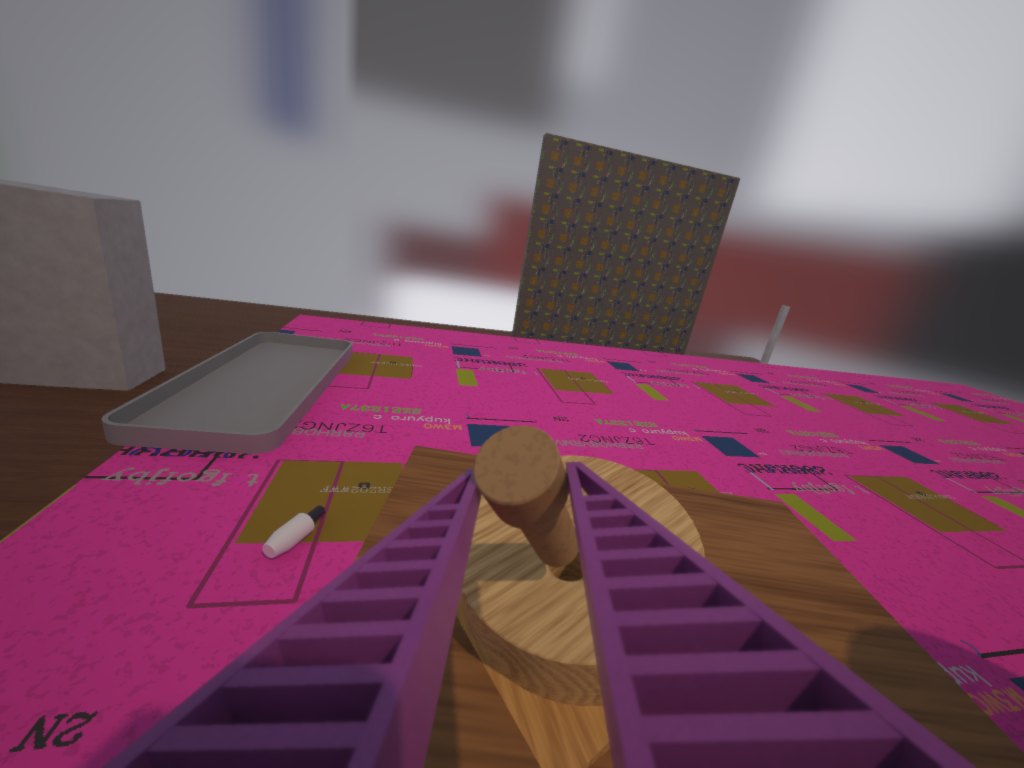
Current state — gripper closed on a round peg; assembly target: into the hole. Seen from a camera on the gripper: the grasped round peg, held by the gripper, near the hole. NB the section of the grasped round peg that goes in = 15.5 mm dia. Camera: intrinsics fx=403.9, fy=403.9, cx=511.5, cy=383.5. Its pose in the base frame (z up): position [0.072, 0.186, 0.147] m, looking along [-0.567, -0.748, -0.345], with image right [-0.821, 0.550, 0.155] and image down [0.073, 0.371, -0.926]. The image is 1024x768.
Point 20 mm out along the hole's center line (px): (568, 522)
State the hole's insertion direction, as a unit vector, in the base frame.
[-0.27, 0.00, -0.96]
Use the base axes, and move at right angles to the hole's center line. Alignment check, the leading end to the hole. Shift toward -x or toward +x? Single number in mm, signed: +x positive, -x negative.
-7
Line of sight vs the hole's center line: 37.4 degrees
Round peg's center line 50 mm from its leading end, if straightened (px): (554, 427)
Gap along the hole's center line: 16 mm
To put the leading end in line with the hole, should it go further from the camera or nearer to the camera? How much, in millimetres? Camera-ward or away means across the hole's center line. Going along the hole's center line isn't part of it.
Further, 6 mm
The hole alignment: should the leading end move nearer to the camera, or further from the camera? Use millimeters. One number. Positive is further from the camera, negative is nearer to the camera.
6
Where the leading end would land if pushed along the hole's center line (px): (558, 573)
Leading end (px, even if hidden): (557, 544)
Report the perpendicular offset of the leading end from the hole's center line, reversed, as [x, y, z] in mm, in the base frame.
[-6.9, -2.4, 1.9]
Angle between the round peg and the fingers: 54.7 degrees
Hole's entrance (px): (568, 559)
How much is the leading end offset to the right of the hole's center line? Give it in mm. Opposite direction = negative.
-4
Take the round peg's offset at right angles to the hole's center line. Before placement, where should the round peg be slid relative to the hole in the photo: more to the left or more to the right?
It should be slid more to the right.
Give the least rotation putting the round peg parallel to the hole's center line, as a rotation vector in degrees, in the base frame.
[9, -20, -3]
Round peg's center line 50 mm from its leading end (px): (523, 477)
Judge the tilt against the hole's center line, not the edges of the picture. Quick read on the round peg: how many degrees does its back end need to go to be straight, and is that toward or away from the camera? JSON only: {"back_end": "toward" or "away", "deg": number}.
{"back_end": "away", "deg": 20.3}
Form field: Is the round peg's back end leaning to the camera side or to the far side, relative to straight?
The back end leans 20.3° to the camera side.
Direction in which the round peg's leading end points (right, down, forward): [0.26, 0.64, 0.73]
